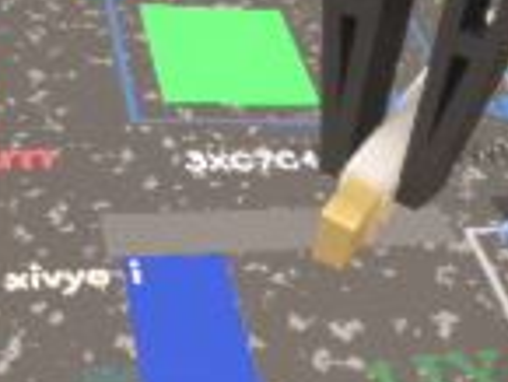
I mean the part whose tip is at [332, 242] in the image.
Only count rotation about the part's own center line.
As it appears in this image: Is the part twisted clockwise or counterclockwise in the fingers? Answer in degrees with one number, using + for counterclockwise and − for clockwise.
-8
